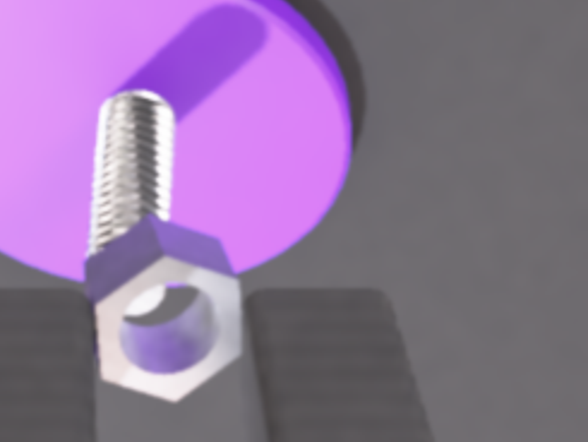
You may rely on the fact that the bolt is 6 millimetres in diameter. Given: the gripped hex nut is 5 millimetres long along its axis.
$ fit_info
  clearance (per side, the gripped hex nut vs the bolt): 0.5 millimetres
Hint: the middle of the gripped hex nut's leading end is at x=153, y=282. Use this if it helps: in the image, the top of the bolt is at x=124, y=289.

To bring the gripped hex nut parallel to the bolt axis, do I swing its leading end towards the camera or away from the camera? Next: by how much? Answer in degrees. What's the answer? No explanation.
17° towards
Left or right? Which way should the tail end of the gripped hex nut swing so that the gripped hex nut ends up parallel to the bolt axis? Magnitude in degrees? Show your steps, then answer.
Leading end at x=153, y=282
10 mm back along its center line: x=188, y=378
If it were straight, that would be at x=144, y=413
The difference has a component of 41.0 px right
At about 15.85 px/mm, that's 41.0 / 15.85 = 2.6 mm
Its tail end leans asin(2.6 / 10) = 15° that way, so its leading end points left
Answer: 15° left
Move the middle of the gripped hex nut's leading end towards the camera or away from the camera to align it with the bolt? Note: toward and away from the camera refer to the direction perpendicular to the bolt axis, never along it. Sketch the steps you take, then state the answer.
Leading end at x=153, y=282, bolt at x=124, y=289
Gap along the axis ≈ 3.0 mm
Pushed straight on, it lands at x=155, y=247
Its miss has a component of 45.5 px towards the camera
Scale that way ≈ 9.46 px/mm
Offset = 45.5 / 9.46 = 4.8 mm
Answer: Away
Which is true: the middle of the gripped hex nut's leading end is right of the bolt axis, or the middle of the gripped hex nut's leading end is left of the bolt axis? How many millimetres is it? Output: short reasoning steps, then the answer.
Leading end at x=153, y=282, bolt at x=124, y=289
Gap along the axis ≈ 3.0 mm
Pushed straight on, it lands at x=155, y=247
Its miss has a component of 28.1 px right
Scale that way ≈ 14.18 px/mm
Offset = 28.1 / 14.18 = 2.0 mm
Answer: 2.0 mm right
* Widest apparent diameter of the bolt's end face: 81 px
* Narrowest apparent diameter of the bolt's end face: 53 px
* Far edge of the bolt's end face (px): x=122, y=316
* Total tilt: 23°
